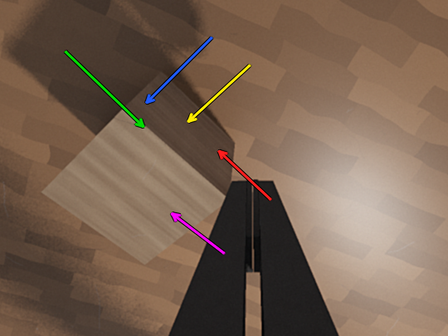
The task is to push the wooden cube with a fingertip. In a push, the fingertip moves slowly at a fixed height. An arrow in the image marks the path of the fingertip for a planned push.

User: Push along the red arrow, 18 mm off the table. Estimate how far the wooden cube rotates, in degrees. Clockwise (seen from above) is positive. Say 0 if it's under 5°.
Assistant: -24
